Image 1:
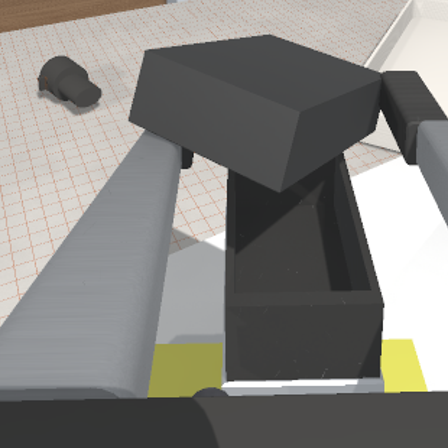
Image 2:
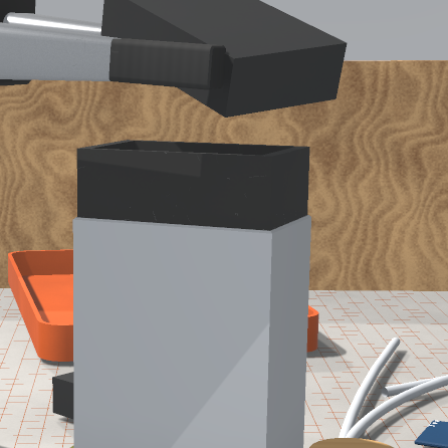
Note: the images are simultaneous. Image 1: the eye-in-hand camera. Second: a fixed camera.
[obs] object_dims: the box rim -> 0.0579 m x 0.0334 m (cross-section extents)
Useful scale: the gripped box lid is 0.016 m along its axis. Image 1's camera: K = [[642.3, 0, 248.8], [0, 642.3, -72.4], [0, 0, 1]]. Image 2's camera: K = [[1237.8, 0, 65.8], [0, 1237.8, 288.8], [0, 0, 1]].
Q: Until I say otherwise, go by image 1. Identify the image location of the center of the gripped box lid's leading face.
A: (265, 127)

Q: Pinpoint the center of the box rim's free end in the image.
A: (292, 210)

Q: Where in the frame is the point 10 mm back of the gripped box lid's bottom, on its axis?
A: (275, 88)

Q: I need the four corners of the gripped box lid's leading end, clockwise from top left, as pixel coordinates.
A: (127, 121), (256, 85), (374, 132), (279, 194)

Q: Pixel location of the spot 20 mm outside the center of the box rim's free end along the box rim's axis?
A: (293, 140)

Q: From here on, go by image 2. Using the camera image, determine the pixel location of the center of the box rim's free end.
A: (193, 147)

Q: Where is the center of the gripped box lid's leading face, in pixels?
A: (213, 69)

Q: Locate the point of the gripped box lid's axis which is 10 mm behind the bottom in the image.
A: (218, 35)

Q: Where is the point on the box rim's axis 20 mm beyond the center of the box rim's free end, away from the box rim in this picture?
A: (194, 76)

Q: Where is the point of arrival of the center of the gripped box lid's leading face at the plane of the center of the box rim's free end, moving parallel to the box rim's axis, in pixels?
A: (212, 145)

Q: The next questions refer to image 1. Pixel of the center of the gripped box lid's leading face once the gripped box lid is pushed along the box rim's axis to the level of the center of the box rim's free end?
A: (265, 203)

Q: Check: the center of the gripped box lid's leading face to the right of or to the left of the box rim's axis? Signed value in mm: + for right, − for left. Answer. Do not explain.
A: -7

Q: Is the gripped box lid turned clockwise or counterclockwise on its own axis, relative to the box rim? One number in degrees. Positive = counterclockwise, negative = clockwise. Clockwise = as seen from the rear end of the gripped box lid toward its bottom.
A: -31

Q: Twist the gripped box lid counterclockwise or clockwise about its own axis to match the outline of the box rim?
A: counterclockwise

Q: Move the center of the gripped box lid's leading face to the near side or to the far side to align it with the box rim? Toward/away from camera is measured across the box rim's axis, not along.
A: near side

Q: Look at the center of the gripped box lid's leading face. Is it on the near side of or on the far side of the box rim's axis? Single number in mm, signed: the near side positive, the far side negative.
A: -2

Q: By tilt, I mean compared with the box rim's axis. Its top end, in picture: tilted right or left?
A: right

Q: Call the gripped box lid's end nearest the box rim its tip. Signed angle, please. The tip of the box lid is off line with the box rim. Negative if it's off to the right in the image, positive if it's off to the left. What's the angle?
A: 13°

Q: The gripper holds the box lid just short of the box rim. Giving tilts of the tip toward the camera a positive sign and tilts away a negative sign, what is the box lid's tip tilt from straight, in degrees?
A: +14°

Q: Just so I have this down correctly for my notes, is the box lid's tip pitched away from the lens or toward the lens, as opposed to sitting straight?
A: Toward

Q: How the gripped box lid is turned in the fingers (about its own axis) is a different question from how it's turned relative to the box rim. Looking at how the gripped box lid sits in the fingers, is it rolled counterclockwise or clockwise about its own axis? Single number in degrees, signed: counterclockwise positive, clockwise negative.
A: -30

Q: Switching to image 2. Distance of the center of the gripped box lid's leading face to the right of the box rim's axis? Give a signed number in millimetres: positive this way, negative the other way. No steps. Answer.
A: +5

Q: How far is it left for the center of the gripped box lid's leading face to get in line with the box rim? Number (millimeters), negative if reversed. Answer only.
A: +5
